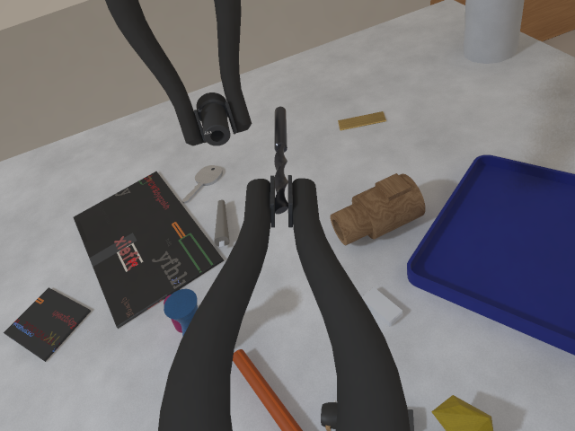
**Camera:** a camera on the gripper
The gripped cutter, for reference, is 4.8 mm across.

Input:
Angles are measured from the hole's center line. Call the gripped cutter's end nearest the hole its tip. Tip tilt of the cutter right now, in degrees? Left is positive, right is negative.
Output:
-10°
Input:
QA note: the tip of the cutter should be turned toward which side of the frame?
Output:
Left
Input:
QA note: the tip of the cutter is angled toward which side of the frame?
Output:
Right
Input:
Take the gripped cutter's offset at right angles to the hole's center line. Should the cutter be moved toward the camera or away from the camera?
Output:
away from the camera
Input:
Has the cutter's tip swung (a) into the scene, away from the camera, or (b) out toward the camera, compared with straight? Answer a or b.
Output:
a
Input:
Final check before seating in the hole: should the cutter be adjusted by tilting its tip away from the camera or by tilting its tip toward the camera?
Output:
It should be adjusted by tilting its tip 8° toward the camera.
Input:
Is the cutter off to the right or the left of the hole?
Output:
It's off to the right.
